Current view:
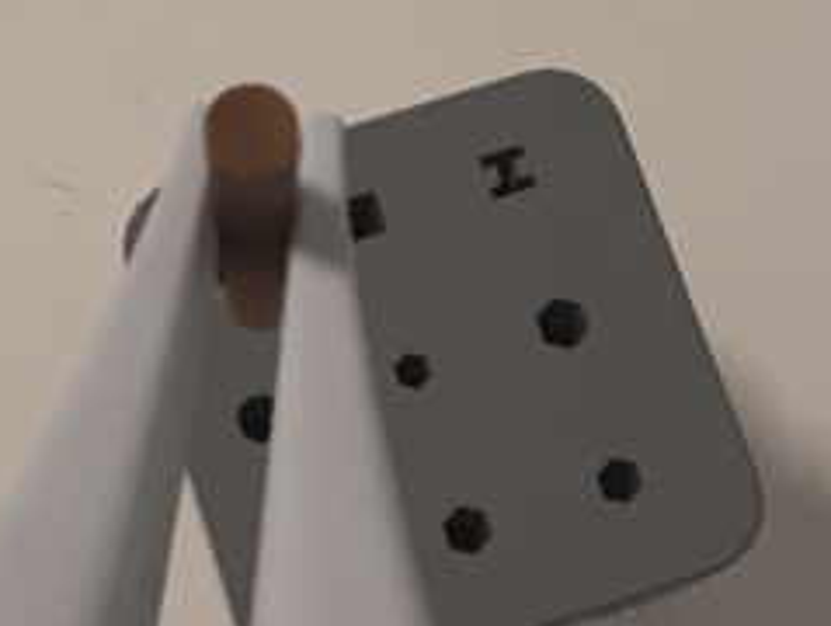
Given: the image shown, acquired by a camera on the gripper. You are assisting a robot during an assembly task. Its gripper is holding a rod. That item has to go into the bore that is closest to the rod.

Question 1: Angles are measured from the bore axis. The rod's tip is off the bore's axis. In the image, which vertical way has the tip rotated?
Up

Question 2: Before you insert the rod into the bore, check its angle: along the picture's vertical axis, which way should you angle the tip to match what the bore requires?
Down

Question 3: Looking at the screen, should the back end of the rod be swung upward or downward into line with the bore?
upward

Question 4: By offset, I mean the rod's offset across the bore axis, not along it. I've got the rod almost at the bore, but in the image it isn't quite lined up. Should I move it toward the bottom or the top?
top

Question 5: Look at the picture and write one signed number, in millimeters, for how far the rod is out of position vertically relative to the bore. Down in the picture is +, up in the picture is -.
+1 mm
